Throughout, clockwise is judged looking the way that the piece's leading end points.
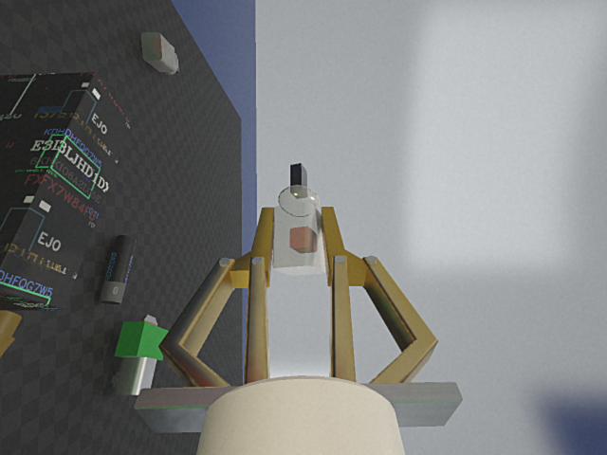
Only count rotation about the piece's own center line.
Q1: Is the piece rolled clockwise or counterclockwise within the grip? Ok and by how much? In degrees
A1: Counterclockwise, 19 degrees
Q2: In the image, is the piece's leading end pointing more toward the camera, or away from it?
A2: Away
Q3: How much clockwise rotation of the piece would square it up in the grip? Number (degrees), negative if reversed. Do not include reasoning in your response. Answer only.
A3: 19
